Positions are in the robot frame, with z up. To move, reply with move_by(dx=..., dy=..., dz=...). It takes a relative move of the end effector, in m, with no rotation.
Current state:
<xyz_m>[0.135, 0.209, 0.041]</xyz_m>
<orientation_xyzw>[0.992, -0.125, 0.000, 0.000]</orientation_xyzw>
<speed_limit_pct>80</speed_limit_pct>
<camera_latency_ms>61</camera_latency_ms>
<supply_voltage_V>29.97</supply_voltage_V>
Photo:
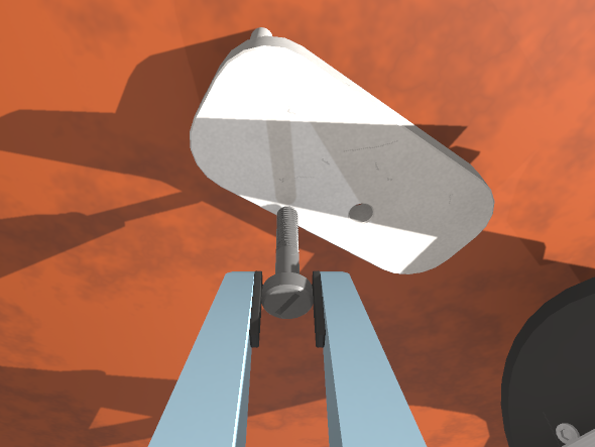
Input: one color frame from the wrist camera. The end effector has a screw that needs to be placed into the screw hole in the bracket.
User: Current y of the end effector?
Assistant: 0.209 m
